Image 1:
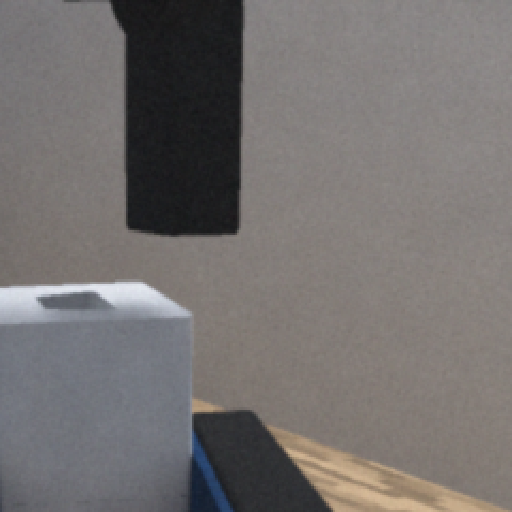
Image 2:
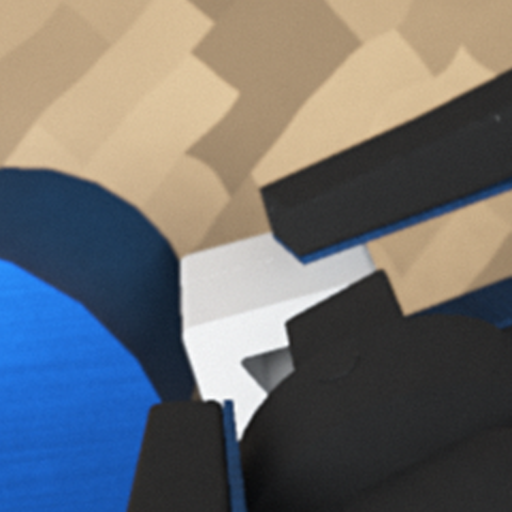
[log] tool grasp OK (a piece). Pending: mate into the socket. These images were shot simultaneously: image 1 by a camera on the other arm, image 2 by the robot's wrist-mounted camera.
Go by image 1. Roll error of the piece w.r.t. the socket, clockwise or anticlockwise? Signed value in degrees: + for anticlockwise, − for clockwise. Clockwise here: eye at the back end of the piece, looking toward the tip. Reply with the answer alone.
+14
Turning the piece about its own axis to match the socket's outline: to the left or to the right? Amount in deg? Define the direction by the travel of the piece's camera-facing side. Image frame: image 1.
left, 14°
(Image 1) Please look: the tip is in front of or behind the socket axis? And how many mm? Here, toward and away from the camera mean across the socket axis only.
in front, 5.0 mm
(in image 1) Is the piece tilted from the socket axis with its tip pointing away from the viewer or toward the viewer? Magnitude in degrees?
0°
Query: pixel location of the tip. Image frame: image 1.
(174, 231)
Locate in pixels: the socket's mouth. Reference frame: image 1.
(72, 301)
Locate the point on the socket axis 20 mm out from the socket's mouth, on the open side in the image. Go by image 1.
(69, 50)
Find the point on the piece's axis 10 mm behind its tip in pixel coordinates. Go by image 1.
(175, 98)
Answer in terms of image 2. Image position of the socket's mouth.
(299, 365)
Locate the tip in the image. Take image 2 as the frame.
(343, 312)
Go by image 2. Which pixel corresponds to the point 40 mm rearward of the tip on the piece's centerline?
(402, 495)
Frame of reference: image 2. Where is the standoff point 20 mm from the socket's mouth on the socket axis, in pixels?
(316, 446)
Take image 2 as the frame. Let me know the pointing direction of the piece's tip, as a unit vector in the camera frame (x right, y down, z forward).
[-0.12, -0.46, 0.88]
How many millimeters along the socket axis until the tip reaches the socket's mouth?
6.0 mm
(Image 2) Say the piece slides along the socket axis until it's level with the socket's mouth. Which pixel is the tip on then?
(337, 292)
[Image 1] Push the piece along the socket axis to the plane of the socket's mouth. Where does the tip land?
(174, 307)
